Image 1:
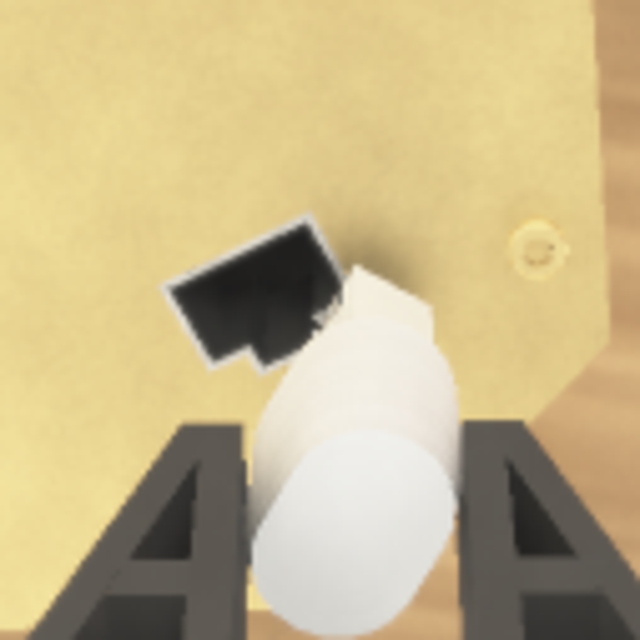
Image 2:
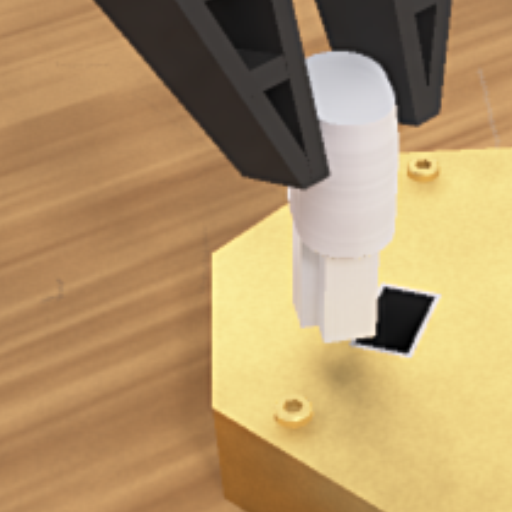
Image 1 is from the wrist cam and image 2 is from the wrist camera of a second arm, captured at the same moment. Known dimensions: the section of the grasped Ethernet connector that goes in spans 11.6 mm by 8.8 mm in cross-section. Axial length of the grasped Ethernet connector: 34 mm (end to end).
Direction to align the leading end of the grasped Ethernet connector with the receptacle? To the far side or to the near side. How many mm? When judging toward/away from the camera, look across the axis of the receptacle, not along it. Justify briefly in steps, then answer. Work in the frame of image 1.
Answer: Image 1: leading end at (355, 346), receptacle at (259, 293)
Image 2: leading end at (339, 310), receptacle at (395, 319)
Let g be the gap along the axis, d the offset away from image 1's camera, and s the offset to the right in image 1
s ≈ 7.6 mm
In image 1 it looks 3.4 mm out along the axis: 0.39 g + 0.92 d - 0.05 s = 3.4
In image 2 it looks 1.4 mm out along the axis: 0.77 g + 0.49 d - 0.42 s = 1.4
Solving: g = 4.6 mm, d = 2.2 mm
Answer: Near side, 2.2 mm
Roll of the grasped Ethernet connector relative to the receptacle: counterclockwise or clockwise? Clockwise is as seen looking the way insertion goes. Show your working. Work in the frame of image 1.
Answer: Across its leading end, its midline runs from (305, 320) to (405, 373)
Matched to the receptacle, that would run from (328, 298) to (381, 394)
So it's rolled about 33° counterclockwise
Answer: Counterclockwise
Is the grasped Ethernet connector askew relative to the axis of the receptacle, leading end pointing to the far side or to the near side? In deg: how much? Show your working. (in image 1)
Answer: If it were straight, the grasped Ethernet connector would be seen about 24° from end-on
It's seen about 20° from end-on
Its back end leans 24 - 20 = 4° to the near side, so its leading end points to the far side
Answer: Far side, 4°
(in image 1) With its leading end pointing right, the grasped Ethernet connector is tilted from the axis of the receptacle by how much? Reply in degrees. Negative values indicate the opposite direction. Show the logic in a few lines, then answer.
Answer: Leading end at (355, 346)
30 mm back along its center line: (353, 507)
If it were straight, that would be at (356, 540)
The difference has a component of 4.7 px left
At about 15.8 px/mm, that's 4.7 / 15.8 = 0.3 mm
Its back end leans asin(0.3 / 30) = 1° that way, so its leading end points right
Answer: 1
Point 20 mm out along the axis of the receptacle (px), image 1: (247, 404)
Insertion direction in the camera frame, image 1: [-0.02, -0.34, 0.94]
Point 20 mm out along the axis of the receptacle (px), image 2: (393, 195)
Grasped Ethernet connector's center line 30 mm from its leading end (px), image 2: (343, 117)
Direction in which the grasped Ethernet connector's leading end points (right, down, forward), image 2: [-0.10, 0.70, 0.71]
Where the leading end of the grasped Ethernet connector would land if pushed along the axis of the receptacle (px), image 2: (340, 337)
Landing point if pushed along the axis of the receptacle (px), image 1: (355, 323)
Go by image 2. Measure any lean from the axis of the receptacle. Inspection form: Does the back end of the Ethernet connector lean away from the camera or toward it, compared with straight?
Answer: The back end leans 3° toward the camera.
